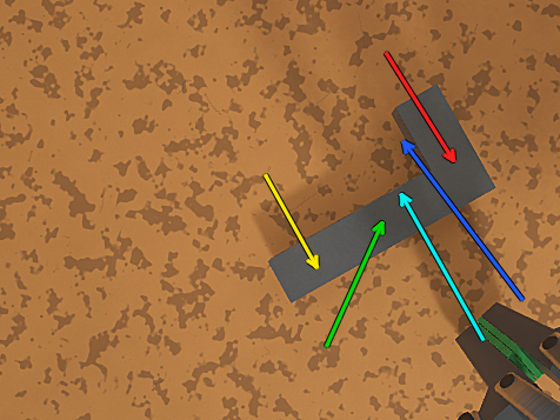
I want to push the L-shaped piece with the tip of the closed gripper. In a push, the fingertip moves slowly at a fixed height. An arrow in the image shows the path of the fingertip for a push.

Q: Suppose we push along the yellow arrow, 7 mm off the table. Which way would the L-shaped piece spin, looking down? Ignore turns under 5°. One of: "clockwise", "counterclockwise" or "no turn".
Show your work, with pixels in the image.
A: The push goes from (265, 175) to (316, 266).
In the image, it goes mostly down.
The center of mass is at (392, 201).
The push's line passes left of the center of mass.
Pushing down, left of the center of mass, turns it counterclockwise.
Answer: counterclockwise
